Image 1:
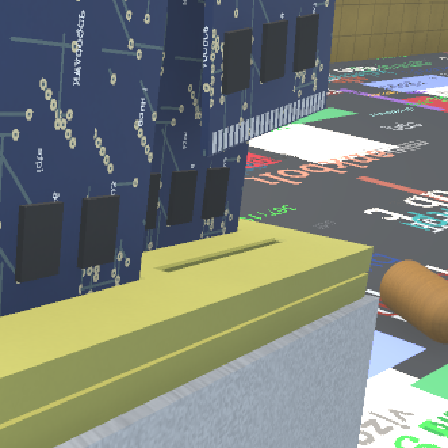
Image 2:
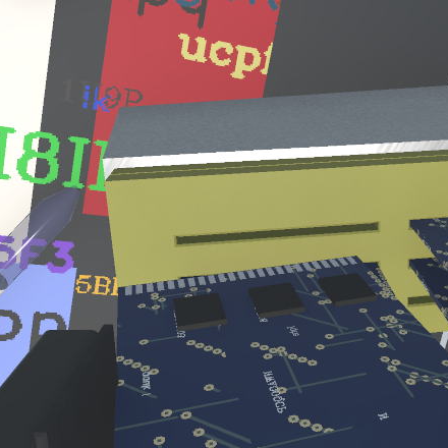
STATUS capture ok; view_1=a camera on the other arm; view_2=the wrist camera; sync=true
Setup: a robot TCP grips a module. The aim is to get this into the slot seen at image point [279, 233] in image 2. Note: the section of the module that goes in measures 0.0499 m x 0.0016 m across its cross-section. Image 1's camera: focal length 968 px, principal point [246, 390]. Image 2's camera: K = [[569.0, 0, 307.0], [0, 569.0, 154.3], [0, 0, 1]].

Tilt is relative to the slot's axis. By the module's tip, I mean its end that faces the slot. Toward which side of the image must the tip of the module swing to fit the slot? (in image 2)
Right
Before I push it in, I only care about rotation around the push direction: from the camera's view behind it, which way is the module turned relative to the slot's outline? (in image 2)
Clockwise
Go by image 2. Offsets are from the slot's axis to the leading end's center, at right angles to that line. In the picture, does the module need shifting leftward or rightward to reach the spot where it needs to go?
It needs shifting rightward.
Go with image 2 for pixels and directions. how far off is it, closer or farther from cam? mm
closer, 2 mm
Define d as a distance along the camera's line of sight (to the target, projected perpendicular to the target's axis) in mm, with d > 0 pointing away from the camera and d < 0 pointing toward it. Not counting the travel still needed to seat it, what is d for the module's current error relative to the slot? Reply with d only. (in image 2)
-2
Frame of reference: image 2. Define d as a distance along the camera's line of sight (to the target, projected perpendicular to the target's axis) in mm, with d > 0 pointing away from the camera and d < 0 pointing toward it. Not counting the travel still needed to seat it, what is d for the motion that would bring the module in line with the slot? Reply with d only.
2
